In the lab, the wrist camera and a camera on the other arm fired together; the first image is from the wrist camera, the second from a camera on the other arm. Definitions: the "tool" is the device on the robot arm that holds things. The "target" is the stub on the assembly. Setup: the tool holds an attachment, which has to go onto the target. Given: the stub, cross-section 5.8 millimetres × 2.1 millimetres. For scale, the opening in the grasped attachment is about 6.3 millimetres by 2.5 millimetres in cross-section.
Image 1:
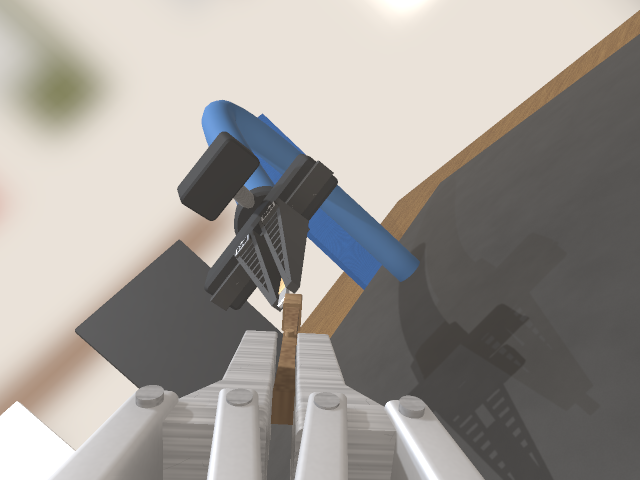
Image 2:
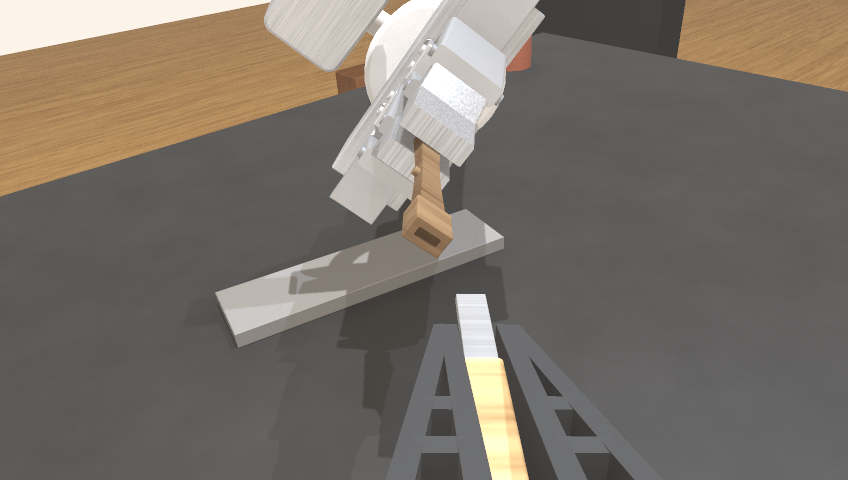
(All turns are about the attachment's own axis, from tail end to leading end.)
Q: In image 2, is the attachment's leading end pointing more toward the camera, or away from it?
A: Toward
